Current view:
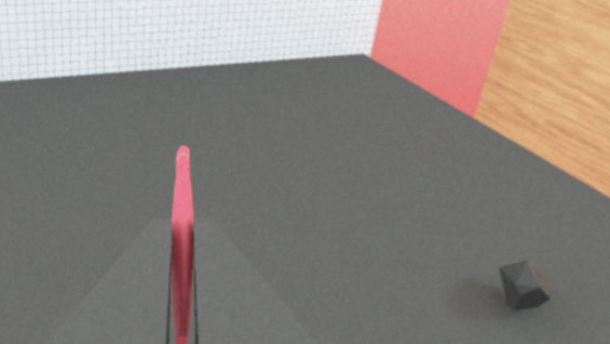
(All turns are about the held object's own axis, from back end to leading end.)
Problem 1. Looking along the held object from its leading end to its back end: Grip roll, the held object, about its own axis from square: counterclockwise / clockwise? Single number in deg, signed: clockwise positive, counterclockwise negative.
-17
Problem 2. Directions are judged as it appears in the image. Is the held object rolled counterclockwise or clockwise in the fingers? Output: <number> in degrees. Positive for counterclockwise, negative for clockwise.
-17
